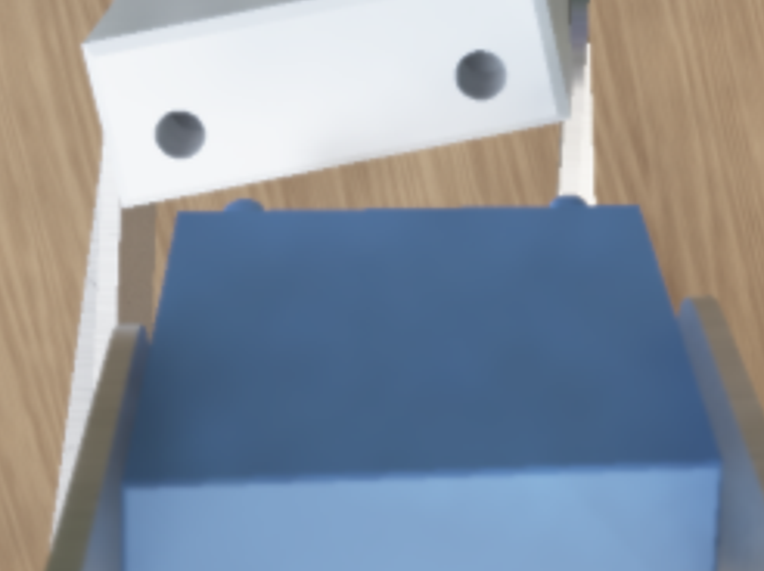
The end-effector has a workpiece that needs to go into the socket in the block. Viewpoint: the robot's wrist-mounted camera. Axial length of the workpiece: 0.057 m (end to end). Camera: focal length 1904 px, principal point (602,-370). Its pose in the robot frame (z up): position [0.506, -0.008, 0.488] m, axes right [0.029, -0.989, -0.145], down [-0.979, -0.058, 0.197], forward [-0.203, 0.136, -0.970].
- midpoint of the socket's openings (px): (330,105)
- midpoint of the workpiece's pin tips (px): (408,215)
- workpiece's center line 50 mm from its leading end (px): (423,480)
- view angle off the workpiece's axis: 25.6°
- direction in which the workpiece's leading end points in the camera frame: [-0.13, -0.15, 0.98]
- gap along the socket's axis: 11.4 mm
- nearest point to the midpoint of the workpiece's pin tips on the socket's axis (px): (316,145)
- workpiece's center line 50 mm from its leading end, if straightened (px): (353,476)

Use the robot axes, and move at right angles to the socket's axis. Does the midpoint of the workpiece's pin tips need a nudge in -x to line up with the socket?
no

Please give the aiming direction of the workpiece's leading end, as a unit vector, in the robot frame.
[-0.06, 0.27, -0.96]

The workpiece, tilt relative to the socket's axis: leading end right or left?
left

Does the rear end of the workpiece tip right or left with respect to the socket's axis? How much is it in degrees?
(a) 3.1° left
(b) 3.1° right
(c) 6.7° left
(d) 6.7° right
d

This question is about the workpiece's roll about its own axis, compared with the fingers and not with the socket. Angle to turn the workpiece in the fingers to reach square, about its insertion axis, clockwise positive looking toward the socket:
-1.7°

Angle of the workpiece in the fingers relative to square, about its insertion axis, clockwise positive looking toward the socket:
+1.7°

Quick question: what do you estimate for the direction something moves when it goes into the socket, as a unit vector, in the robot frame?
[-0.07, 0.15, -0.99]

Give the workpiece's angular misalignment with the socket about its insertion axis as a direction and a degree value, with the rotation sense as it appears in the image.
clockwise 13.9 deg

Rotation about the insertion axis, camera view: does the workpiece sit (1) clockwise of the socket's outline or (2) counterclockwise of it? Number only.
1

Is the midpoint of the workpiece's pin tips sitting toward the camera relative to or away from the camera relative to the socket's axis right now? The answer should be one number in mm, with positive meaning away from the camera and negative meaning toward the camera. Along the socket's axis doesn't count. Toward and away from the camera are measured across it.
5.2
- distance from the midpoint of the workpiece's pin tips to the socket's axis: 12.9 mm
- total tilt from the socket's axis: 6.8°
